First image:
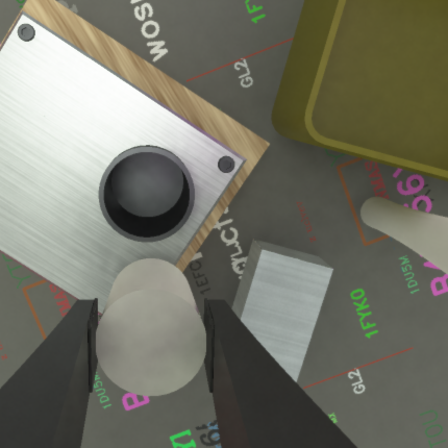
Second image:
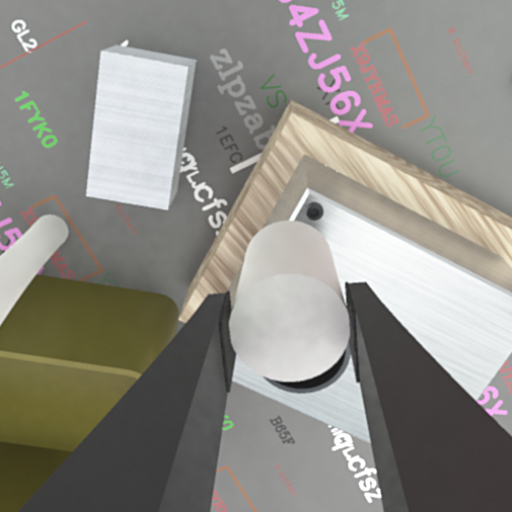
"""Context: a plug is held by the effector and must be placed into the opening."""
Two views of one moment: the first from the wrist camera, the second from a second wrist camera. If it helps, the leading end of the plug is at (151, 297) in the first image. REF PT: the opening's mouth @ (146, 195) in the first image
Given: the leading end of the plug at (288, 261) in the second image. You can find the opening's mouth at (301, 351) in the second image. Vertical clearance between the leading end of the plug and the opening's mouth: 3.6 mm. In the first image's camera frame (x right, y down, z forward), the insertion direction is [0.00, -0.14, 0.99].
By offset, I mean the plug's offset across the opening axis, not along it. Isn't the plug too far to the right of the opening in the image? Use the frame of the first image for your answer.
Yes
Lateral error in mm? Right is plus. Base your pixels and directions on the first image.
1 mm
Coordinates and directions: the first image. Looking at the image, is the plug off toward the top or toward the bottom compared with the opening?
It's off toward the bottom of the image.
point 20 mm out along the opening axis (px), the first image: (146, 203)
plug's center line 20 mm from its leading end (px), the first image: (151, 317)
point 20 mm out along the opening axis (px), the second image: (303, 387)
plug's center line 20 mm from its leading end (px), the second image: (289, 290)
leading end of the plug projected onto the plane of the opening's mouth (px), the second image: (288, 256)
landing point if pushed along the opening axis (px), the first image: (151, 294)
